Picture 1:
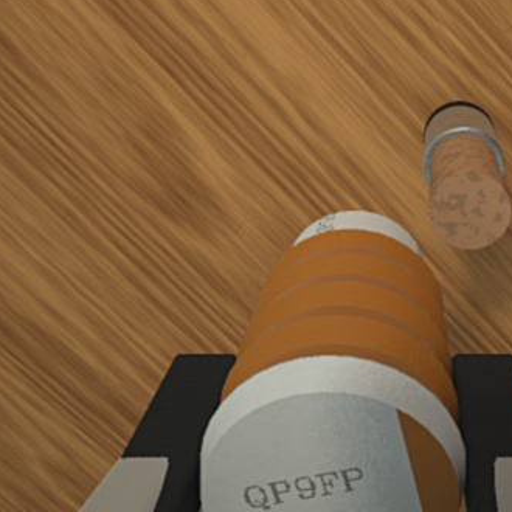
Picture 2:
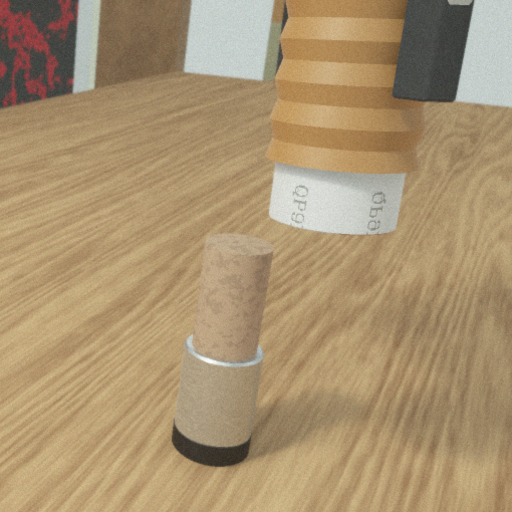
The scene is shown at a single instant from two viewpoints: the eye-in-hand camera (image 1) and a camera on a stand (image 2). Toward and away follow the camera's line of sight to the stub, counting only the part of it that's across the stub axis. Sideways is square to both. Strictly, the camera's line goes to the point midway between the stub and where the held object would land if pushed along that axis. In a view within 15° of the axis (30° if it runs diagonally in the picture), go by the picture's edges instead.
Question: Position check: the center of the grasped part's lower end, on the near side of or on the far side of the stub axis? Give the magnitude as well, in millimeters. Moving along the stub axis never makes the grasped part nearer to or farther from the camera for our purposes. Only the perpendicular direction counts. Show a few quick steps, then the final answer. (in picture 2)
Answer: Picture 2: leading end at (330, 220), stub at (239, 243)
Picture 1: leading end at (356, 274), stub at (469, 211)
Let g be the gap along the axis, d the offset away from picture 2's camera, and s the offset to the right in picture 2
s ≈ 19.3 mm
In picture 2 it looks 7.7 mm out along the axis: 0.95 g + 0.3 d - 0.01 s = 7.7
In picture 1 it looks -22.9 mm across the axis (right is positive): 0.71 d - 0.7 s = -22.9
Solving: g = 12.5 mm, d = -13.2 mm
Answer: 13.2 mm to the near side
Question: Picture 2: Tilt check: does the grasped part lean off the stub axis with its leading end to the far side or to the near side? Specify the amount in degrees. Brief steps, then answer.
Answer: If it were straight, the grasped part would be seen about 75° from end-on
It's seen about 78° from end-on
Its tail end leans 78 - 75 = 3° to the far side, so its leading end points to the near side
Answer: 3° to the near side
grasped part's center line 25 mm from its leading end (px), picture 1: (346, 355)
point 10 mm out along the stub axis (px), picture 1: (472, 232)
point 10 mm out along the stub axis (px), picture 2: (244, 205)
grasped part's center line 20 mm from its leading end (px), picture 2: (344, 130)
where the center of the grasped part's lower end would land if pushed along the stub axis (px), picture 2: (320, 273)
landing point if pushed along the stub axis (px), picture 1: (363, 245)
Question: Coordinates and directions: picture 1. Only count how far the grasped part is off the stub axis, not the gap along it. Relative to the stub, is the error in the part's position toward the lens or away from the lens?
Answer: Away from the lens
